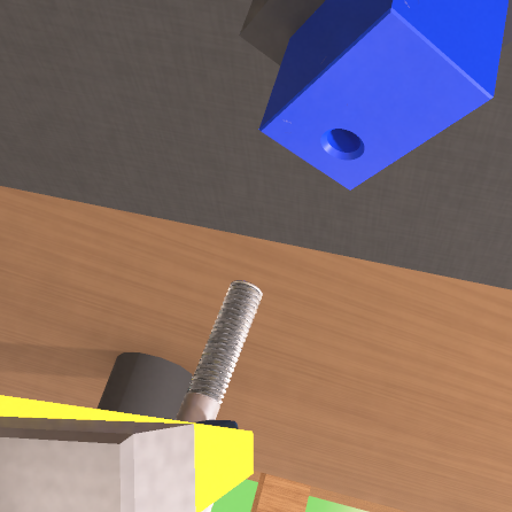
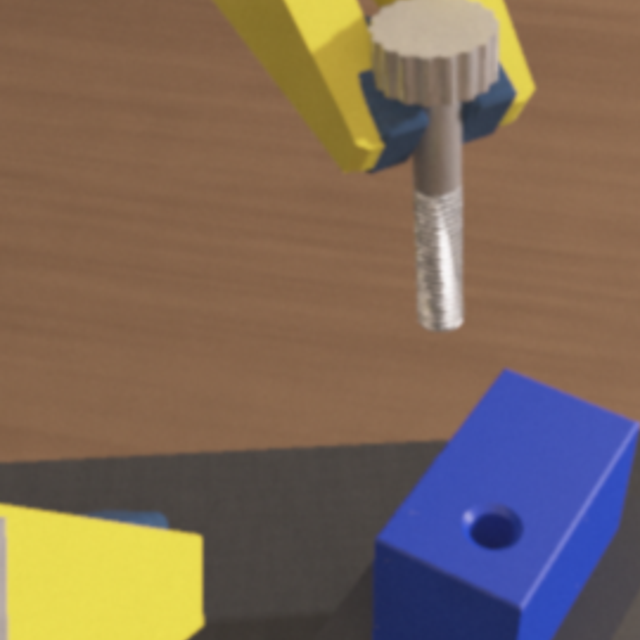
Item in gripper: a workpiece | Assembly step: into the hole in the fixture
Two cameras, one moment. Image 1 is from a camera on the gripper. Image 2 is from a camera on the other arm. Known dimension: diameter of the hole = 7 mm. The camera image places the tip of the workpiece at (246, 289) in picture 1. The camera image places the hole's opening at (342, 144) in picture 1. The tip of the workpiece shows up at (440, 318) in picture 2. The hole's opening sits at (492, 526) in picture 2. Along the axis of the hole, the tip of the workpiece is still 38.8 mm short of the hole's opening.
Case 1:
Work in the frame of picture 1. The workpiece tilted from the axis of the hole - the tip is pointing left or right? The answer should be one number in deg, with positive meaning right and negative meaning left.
+4
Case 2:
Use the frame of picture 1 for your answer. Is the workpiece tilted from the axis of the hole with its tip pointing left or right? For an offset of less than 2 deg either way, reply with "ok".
right
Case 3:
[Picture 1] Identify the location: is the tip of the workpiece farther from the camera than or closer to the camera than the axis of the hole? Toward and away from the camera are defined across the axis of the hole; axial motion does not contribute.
closer
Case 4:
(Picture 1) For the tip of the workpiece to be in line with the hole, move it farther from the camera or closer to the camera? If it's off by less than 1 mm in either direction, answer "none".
farther
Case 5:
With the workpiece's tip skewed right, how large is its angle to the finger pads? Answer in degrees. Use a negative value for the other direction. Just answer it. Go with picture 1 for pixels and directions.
+3
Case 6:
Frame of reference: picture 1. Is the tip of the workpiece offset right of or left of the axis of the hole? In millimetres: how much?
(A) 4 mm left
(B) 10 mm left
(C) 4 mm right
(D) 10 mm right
B
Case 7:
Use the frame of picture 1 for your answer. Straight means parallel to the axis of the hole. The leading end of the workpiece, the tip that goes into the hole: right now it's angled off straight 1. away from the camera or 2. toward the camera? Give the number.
1
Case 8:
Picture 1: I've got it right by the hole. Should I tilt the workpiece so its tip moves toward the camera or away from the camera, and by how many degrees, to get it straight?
Tip toward the camera, 2°
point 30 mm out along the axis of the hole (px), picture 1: (309, 269)
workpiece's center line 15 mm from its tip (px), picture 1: (217, 363)
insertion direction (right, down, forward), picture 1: [0.19, -0.90, 0.40]
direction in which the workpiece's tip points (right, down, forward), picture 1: [0.25, -0.86, 0.44]
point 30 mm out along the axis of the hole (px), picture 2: (508, 385)
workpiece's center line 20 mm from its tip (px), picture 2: (437, 193)
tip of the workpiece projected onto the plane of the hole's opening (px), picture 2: (429, 508)
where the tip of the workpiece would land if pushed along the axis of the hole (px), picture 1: (298, 121)
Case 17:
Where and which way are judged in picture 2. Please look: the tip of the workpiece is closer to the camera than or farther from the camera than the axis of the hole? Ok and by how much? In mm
2 mm farther
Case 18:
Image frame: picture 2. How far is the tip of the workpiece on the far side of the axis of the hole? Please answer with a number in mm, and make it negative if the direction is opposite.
+2
